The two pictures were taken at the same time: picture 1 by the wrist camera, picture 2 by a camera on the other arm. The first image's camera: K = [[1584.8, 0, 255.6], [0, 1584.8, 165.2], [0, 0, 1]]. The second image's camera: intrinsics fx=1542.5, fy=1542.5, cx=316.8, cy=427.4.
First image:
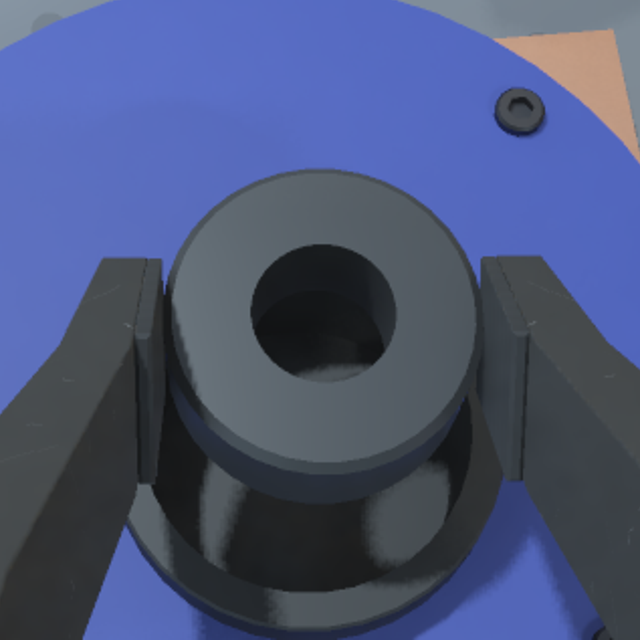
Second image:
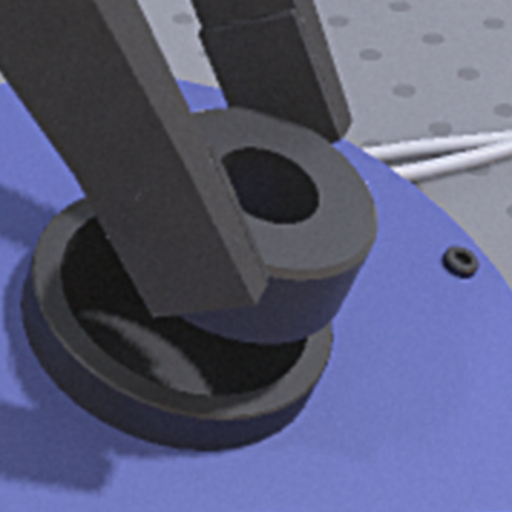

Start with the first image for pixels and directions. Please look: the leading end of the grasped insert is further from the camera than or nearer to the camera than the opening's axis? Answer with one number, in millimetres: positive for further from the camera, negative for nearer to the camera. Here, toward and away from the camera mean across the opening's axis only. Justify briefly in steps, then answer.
The first image: leading end at [317, 353], opening at [305, 423]
The second image: leading end at [237, 255], opening at [187, 294]
Let g be the gap along the axis, d the offset away from the first image's camera, and s the offset to the right in the first image
s ≈ 0.3 mm
In the first image it looks 8.0 mm out along the axis: 0.27 g + 0.96 d = 8.0
In the second image it looks 8.3 mm out along the axis: 0.73 g - 0.15 d - 0.67 s = 8.3
Solving: g = 12.6 mm, d = 4.8 mm
Final answer: 4.8

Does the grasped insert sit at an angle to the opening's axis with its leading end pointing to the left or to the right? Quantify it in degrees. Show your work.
Leading end at [317, 353]
10 mm back along its center line: [321, 325]
If it were straight, that would be at [320, 325]
The difference has a component of 1.1 px to the right
At about 9.18 px/mm, that's 1.1 / 9.18 = 0.1 mm
Its rear end leans asin(0.1 / 10) = 1° that way, so its leading end points to the left
Final answer: 1° left

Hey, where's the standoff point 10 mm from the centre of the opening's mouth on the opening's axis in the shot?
[308, 399]

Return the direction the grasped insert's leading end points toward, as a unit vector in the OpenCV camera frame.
[-0.01, 0.42, 0.91]

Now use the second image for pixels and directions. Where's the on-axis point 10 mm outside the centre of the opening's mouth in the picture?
[207, 250]

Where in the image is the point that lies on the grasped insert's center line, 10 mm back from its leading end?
[258, 207]

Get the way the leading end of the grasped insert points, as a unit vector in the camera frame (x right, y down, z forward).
[-0.34, 0.61, 0.72]

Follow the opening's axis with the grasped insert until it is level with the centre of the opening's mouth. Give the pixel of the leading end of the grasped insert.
[212, 311]

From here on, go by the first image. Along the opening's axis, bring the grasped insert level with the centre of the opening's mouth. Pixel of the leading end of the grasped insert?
[313, 386]
